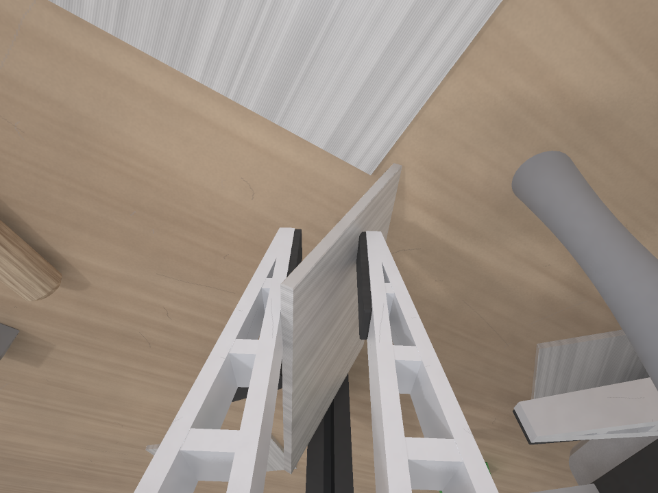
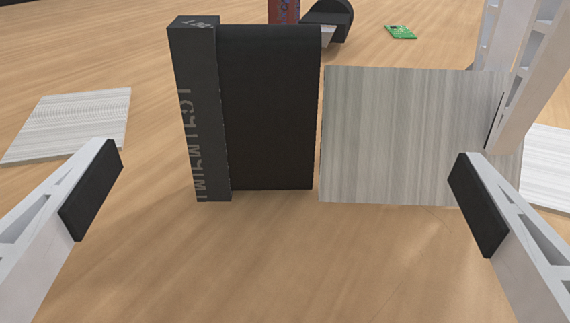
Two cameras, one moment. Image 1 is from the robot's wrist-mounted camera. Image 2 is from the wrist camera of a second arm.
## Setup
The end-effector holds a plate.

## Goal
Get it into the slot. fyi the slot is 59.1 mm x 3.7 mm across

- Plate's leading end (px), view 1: [329, 399]
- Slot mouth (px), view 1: [328, 423]
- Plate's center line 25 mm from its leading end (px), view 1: [334, 362]
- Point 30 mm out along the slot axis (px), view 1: [331, 382]
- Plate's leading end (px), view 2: [321, 134]
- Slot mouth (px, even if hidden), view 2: [314, 118]
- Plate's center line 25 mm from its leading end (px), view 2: [379, 136]
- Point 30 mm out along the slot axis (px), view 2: [385, 118]
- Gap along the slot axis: 3.2 mm
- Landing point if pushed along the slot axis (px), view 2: [313, 134]
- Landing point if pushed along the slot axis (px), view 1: [329, 403]
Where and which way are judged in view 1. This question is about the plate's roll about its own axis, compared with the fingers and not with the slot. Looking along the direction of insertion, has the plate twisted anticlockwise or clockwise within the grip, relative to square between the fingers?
clockwise
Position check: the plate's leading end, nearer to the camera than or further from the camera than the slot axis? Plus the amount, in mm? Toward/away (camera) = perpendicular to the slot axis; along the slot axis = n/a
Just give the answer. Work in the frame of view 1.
7.6 mm further
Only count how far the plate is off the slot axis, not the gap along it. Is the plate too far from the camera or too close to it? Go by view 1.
Too far from the camera, by 7.6 mm.
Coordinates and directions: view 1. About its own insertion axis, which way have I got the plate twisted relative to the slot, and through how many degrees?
Clockwise, through 28.4 degrees.
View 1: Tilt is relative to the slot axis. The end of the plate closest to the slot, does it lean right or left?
It leans left.
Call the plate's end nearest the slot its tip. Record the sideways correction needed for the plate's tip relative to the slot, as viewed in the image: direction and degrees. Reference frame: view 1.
Right, 2.2°
